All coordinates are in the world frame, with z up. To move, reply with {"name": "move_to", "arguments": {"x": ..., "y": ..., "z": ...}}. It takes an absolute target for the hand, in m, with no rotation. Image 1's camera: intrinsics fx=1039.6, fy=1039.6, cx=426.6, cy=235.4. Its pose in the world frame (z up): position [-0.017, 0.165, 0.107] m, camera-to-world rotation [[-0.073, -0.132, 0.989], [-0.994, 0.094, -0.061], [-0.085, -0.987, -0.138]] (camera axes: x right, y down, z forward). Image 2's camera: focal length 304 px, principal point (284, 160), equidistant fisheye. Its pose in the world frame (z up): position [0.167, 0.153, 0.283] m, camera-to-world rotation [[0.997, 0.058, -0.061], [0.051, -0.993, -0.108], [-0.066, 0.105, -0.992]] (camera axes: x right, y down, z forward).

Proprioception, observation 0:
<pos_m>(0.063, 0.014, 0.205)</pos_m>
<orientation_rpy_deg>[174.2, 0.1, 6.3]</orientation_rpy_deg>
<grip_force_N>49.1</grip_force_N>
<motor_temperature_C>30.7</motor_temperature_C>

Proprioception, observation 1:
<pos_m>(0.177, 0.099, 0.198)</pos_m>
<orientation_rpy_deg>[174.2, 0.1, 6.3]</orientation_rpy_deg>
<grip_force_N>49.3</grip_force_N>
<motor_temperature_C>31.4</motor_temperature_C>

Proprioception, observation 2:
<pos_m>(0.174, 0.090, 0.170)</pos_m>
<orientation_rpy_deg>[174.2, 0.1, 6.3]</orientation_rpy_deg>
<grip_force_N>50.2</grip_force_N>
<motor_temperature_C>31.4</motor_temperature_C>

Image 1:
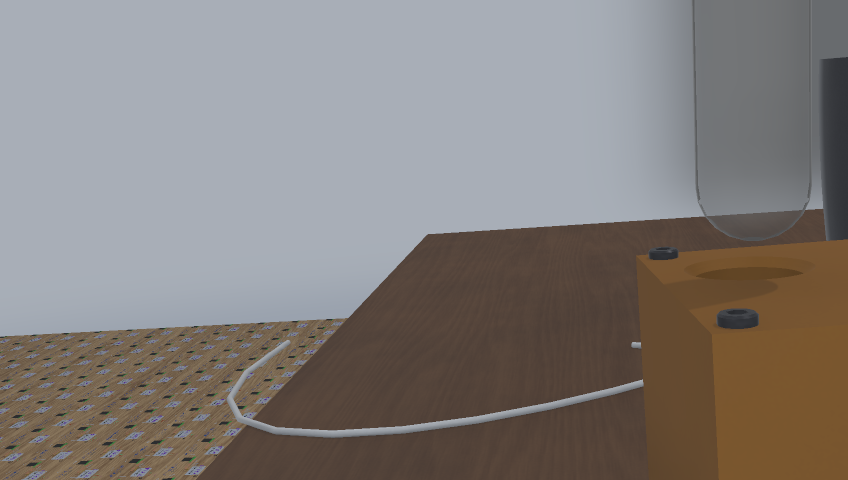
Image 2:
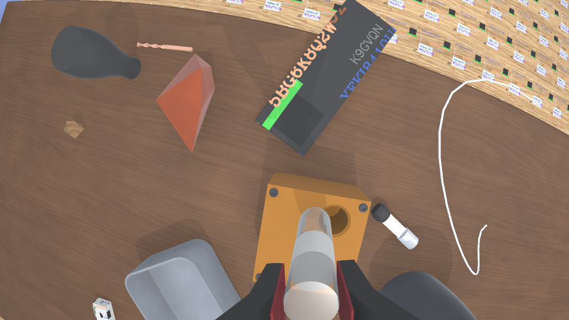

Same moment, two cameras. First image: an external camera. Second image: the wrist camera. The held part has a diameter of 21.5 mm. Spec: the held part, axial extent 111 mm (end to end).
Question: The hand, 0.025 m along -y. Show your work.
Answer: Now at (0.174, 0.090, 0.170)
Move by (0.000, -0.025, 0.000)
x: 0.174 + 0.000 = 0.174
y: 0.090 - 0.025 = 0.065
z: 0.170 + 0.000 = 0.170
Final answer: {"name": "move_to", "arguments": {"x": 0.174, "y": 0.065, "z": 0.170}}
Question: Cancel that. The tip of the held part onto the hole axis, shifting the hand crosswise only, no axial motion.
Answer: {"name": "move_to", "arguments": {"x": 0.189, "y": 0.086, "z": 0.170}}
